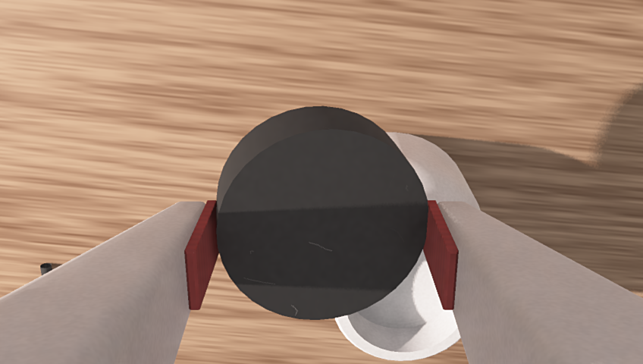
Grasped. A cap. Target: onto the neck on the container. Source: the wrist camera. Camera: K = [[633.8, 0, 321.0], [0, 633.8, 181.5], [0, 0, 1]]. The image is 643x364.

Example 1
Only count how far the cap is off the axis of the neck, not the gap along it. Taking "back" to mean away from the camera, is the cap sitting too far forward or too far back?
too far forward
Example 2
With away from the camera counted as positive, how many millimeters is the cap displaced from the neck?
-32 mm
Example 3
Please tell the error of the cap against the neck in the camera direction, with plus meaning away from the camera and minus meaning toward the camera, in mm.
-32 mm
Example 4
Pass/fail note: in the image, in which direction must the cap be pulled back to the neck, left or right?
Right
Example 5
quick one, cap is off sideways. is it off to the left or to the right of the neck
to the left
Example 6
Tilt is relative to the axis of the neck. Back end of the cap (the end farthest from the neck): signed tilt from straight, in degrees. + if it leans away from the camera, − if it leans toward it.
2°
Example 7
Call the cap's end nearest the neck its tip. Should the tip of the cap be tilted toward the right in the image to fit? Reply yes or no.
yes
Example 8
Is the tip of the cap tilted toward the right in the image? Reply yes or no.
no
